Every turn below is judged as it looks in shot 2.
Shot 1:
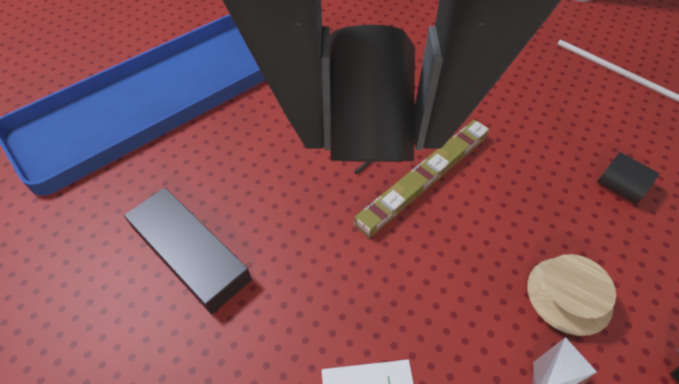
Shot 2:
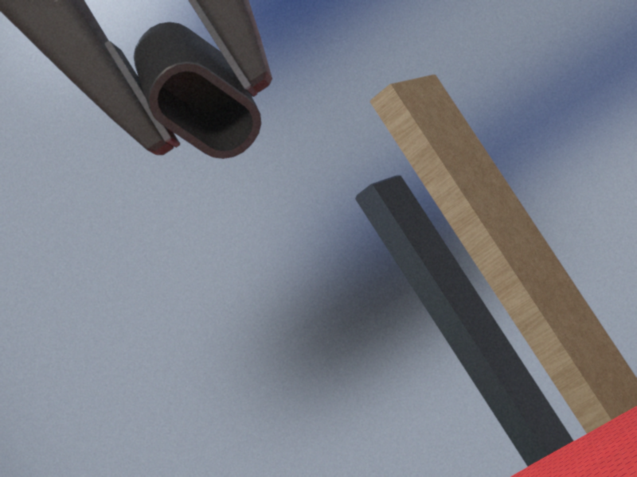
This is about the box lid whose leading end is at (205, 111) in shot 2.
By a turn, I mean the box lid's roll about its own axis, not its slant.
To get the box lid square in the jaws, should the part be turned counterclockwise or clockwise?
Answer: Clockwise
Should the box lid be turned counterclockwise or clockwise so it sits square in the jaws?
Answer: Clockwise
